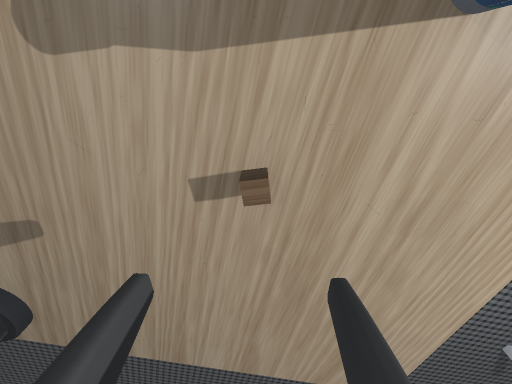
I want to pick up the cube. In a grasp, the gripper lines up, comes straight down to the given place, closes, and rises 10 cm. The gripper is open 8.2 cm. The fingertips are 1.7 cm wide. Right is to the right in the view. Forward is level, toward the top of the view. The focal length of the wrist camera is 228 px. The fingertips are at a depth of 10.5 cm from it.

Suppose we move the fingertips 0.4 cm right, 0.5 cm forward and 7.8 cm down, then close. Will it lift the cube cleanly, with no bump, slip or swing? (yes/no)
no

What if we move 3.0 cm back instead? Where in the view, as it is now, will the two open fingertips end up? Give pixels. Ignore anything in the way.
[163, 323] and [320, 328]
